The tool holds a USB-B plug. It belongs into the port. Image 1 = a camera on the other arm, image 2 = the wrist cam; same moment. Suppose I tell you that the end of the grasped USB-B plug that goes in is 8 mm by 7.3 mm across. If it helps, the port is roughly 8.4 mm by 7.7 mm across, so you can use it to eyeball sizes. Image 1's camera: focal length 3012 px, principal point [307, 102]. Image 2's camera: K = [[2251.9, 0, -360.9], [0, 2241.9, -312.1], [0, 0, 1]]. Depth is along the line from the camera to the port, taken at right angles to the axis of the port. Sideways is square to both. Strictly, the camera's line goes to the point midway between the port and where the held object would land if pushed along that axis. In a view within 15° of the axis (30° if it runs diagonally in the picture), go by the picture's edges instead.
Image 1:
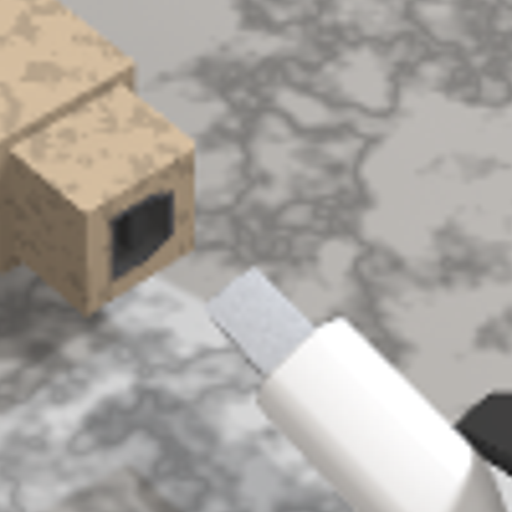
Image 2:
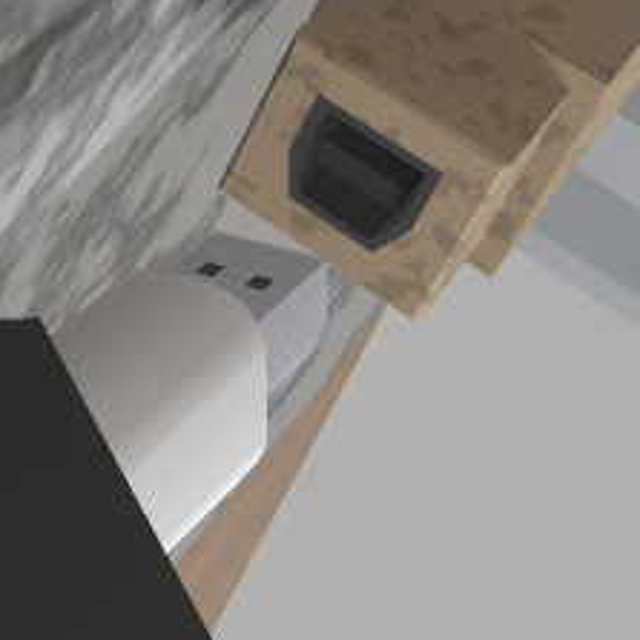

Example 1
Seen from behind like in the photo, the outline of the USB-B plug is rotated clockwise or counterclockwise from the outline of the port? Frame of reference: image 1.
counterclockwise

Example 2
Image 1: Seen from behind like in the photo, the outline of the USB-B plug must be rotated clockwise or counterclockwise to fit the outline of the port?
clockwise

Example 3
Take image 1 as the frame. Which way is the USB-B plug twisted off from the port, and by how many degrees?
Counterclockwise, 26°

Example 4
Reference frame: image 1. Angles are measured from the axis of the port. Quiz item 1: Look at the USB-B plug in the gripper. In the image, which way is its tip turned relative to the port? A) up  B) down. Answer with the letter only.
A

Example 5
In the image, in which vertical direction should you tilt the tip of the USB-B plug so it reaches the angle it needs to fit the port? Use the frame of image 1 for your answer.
Down

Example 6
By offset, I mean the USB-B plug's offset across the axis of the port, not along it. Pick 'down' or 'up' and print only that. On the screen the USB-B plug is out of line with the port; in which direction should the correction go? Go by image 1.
down

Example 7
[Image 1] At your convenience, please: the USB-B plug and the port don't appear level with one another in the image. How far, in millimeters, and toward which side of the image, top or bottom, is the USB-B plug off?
Toward the top, 1.1 mm

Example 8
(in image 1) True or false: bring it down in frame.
True
